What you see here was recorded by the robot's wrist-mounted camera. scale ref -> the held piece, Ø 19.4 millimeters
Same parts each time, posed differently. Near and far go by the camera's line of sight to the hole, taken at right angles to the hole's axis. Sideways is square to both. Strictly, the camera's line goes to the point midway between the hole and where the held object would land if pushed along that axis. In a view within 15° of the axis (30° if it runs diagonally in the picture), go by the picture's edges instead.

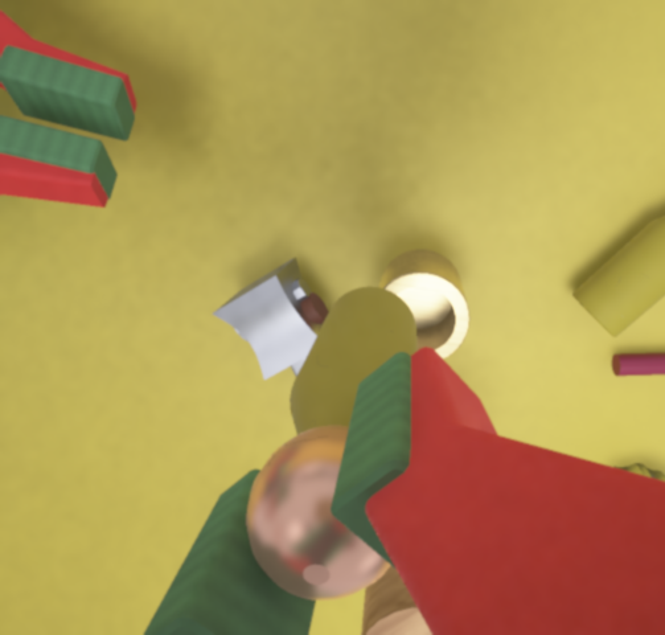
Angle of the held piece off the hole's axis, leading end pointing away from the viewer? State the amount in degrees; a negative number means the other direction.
+1

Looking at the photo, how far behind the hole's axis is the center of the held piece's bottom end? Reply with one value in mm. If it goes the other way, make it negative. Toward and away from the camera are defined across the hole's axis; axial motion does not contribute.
-7.7

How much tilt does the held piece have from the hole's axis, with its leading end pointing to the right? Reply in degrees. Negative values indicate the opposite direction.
-1

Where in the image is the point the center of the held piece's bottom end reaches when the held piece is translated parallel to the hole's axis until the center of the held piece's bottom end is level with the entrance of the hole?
x=382, y=289

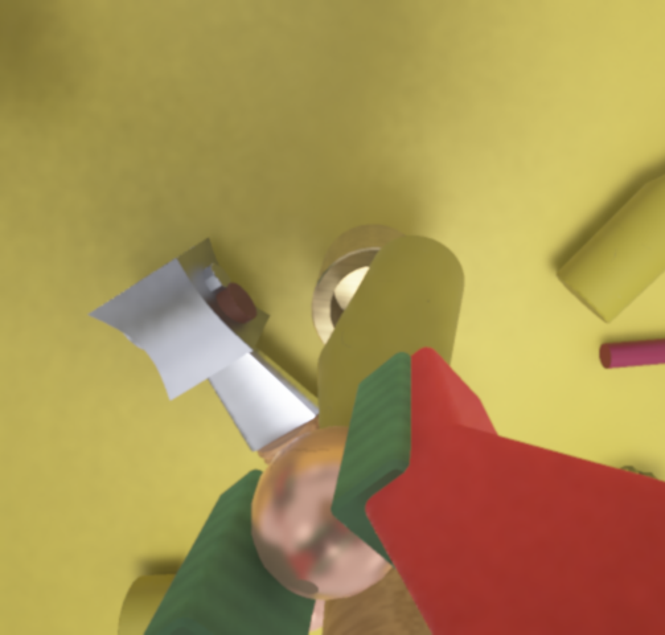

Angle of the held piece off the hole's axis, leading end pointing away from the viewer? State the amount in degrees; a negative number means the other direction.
-9

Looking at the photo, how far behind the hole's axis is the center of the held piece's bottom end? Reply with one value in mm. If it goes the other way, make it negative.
-6.2

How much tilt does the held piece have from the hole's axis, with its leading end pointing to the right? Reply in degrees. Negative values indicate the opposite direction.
+18

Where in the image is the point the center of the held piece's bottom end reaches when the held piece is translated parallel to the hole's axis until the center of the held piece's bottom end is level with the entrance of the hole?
x=415, y=274

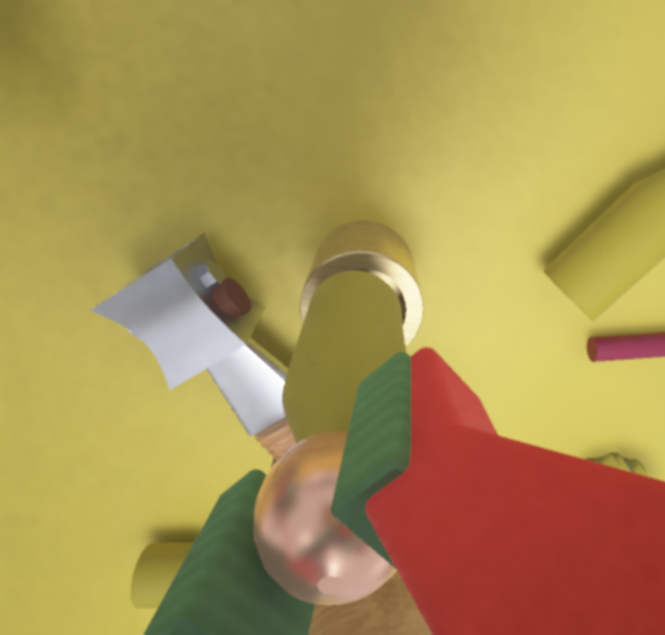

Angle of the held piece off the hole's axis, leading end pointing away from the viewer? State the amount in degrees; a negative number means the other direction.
0

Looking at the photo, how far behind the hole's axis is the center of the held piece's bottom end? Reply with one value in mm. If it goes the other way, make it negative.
-1.6

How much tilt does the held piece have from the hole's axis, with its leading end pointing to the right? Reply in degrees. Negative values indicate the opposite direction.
0

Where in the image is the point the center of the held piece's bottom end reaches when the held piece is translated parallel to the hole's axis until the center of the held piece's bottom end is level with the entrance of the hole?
x=356, y=304

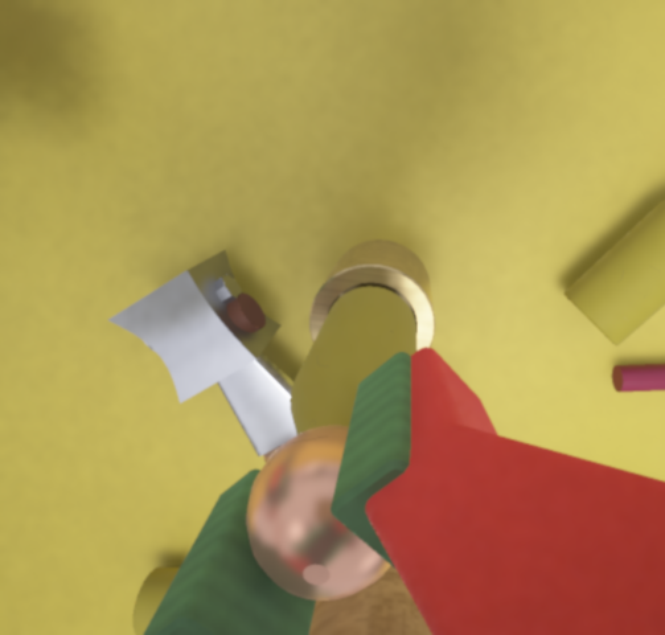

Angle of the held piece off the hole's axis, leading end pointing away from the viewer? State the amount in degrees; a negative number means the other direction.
0

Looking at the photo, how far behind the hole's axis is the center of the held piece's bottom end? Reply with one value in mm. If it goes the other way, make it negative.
0.0

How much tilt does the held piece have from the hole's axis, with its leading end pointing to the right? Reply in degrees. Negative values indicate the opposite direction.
0

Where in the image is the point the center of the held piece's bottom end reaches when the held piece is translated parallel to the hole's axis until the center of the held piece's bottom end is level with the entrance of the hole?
x=372, y=326

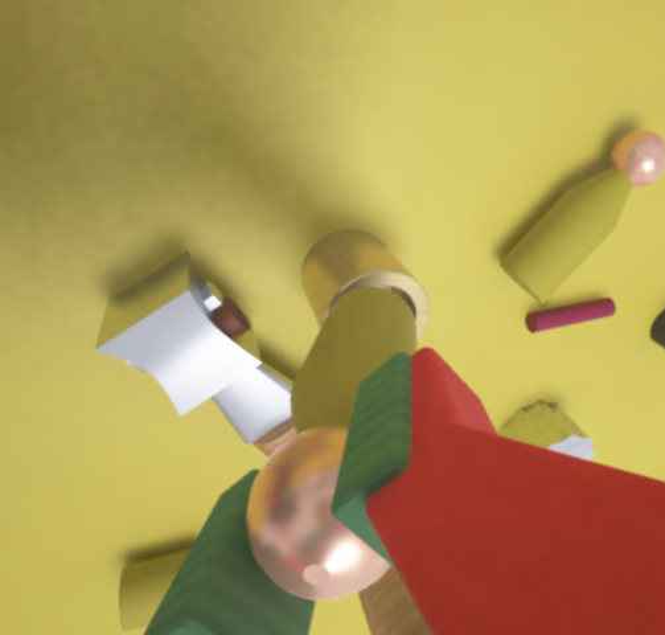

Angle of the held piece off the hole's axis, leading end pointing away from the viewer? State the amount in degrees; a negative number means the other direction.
+20

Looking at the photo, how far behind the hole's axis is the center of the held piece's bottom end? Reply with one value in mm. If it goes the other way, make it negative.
-8.2

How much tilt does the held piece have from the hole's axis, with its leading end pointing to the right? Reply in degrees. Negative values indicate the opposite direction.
+14

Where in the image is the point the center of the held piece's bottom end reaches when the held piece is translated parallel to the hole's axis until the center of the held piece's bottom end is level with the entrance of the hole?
x=355, y=303

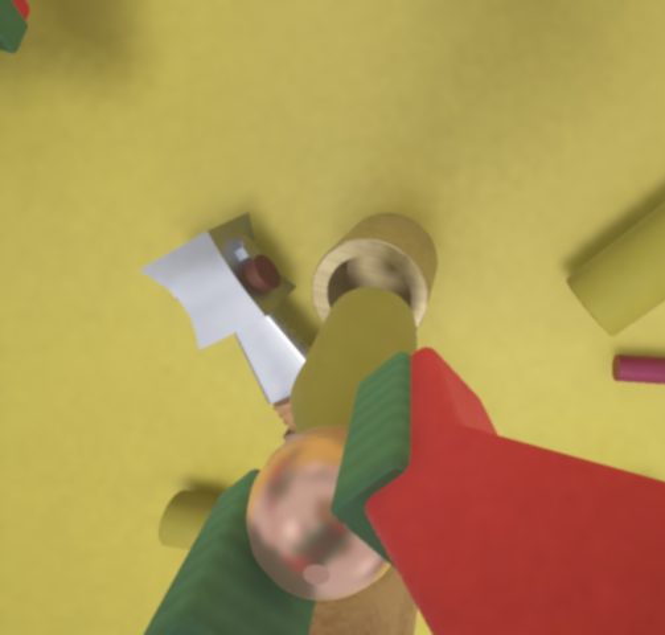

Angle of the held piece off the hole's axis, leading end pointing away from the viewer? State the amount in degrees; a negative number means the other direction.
+7

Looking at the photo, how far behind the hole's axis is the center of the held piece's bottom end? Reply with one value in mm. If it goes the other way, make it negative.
+1.7

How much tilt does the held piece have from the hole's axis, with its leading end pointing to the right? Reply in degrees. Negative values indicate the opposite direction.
-4

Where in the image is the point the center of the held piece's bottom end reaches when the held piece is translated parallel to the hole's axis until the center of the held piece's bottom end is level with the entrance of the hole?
x=380, y=310

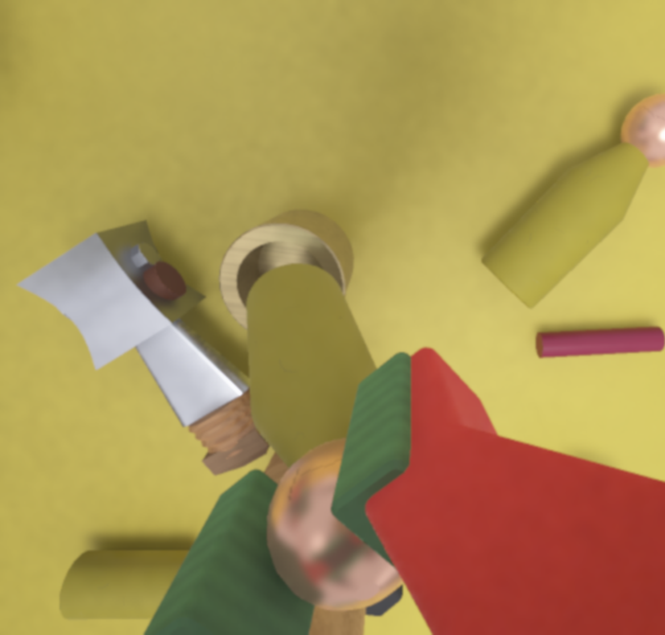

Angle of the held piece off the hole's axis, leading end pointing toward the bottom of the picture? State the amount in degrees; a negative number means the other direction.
-10

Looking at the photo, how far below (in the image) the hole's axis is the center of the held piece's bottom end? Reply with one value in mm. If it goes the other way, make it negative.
+1.7

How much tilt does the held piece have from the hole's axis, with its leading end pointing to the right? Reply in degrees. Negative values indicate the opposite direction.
-16

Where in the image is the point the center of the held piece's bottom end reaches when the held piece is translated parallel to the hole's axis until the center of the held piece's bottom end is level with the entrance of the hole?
x=305, y=293
